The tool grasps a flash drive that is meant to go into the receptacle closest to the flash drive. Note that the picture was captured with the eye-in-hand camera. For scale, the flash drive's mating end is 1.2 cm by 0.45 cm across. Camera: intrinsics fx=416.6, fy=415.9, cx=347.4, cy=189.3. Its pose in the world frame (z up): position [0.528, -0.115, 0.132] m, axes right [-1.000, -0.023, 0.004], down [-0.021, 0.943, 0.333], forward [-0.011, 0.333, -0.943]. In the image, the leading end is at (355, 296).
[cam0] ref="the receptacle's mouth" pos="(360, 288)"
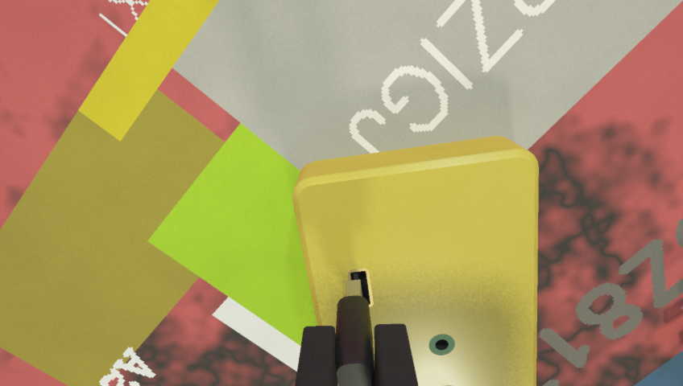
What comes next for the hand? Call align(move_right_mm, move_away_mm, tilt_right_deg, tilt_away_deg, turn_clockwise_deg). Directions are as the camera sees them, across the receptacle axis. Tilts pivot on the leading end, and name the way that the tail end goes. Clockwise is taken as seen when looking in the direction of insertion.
align(1.8, -0.9, 1, -2, -1)

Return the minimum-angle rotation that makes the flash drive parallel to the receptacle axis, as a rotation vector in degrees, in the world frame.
[2, -1, 0]

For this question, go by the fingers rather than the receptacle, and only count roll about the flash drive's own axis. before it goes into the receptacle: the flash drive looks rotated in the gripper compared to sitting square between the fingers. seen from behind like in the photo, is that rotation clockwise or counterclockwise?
counterclockwise

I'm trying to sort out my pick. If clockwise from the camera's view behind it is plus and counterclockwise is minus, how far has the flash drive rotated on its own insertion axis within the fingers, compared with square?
-5°

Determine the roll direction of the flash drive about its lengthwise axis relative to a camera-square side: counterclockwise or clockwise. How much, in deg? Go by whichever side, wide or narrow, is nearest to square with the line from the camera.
counterclockwise, 6°

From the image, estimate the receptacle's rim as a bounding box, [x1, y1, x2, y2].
[349, 270, 370, 306]

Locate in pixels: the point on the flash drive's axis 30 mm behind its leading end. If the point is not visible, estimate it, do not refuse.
(355, 371)

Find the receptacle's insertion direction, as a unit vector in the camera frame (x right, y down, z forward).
[0.00, -0.33, 0.94]

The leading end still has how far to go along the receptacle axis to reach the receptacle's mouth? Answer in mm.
3 mm

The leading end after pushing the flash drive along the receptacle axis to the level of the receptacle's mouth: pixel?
(354, 291)

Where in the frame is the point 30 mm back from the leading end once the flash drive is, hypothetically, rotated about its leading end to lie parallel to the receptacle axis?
(357, 367)
